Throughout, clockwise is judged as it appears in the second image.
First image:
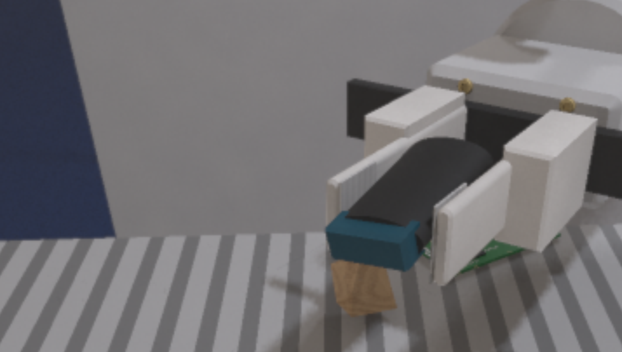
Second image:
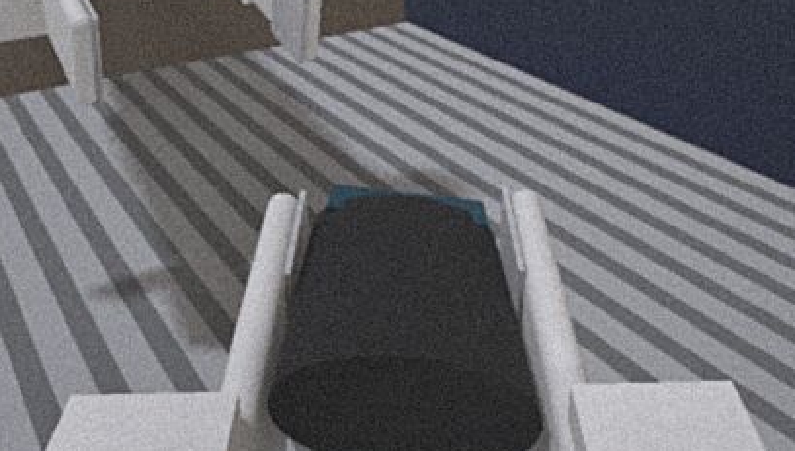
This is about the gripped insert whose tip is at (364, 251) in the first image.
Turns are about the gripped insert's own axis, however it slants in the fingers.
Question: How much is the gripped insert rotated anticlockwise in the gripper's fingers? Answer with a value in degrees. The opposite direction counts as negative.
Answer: -8
